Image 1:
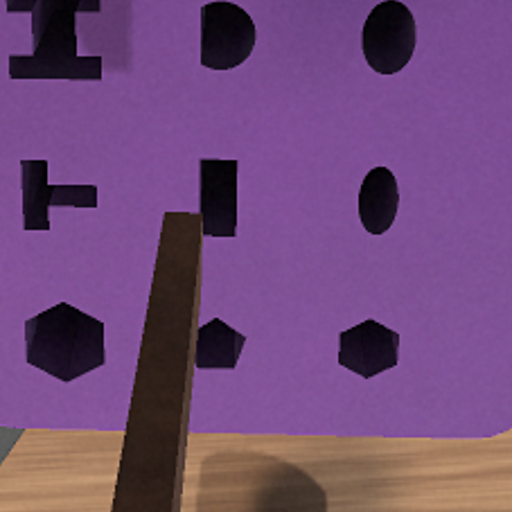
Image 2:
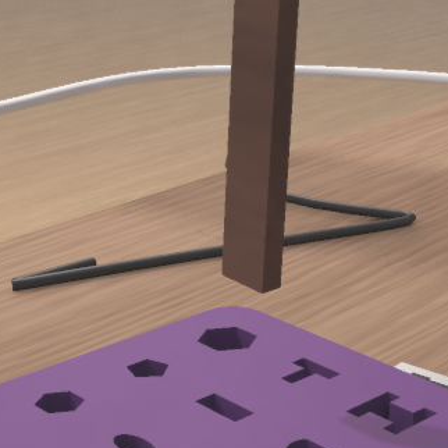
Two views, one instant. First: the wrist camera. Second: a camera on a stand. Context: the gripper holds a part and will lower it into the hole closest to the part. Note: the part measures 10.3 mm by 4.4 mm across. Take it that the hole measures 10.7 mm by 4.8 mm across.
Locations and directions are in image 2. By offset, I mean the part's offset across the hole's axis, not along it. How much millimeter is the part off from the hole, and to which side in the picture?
4 mm to the right

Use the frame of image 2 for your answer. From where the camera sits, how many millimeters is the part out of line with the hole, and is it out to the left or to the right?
4 mm, to the right

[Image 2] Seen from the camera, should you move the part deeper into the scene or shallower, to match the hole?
Shallower

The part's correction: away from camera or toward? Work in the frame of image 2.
Toward the camera.

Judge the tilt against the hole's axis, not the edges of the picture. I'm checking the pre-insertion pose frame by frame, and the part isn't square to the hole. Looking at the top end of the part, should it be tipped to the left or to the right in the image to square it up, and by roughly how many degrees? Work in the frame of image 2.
To the left, about 2.3°

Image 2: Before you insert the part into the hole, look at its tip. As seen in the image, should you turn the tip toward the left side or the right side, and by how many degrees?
The right side, 2.3 degrees

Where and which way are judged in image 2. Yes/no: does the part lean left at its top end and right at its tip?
no
